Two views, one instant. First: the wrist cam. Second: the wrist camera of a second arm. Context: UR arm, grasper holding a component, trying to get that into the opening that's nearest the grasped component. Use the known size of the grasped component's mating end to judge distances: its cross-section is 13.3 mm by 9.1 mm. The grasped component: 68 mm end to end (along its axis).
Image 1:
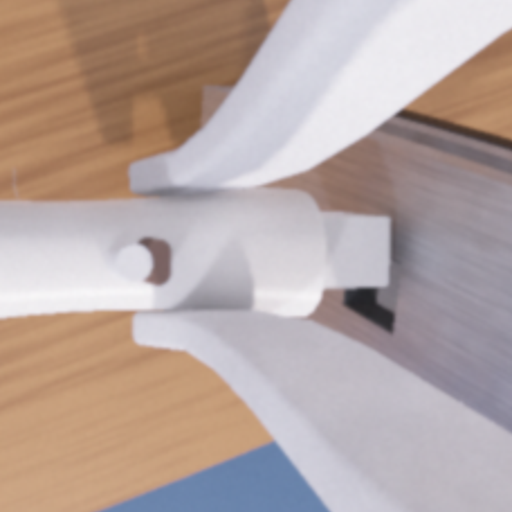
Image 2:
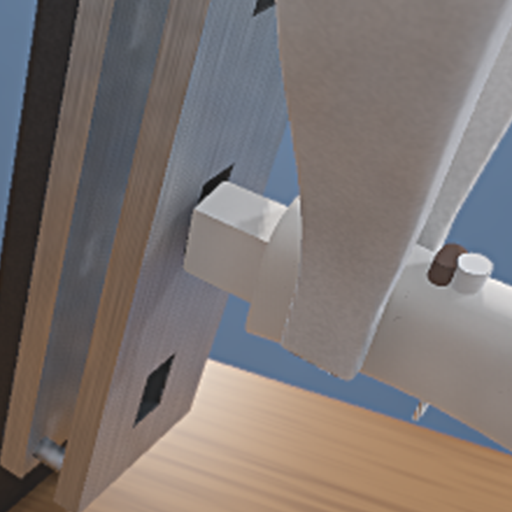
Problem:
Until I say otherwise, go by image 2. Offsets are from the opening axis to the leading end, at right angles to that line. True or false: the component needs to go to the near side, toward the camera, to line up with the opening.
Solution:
False
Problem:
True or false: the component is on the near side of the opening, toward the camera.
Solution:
True
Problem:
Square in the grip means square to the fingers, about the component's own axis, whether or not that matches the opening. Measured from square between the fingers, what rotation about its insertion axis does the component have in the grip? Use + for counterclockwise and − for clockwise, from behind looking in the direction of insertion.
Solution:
-6°
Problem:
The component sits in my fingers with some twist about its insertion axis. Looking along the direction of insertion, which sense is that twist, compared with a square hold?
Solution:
Clockwise
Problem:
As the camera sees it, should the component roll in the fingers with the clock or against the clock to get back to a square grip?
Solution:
against the clock
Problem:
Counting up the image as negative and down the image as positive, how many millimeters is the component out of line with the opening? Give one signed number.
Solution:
+2.7 mm
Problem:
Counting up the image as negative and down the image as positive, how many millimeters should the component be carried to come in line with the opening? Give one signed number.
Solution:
-2.7 mm
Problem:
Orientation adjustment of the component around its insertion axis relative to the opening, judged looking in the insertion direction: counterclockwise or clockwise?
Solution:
clockwise
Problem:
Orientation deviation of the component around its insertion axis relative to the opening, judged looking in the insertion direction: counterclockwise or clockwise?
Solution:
counterclockwise
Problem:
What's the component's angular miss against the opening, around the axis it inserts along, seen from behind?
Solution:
10 degrees counterclockwise
